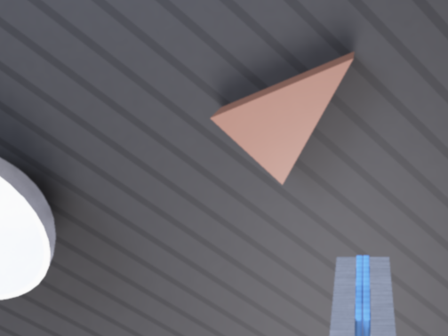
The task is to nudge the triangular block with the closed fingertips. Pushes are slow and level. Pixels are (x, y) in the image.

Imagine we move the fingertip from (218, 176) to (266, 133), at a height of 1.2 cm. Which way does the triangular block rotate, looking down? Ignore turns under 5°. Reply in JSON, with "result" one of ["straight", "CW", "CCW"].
{"result": "straight"}
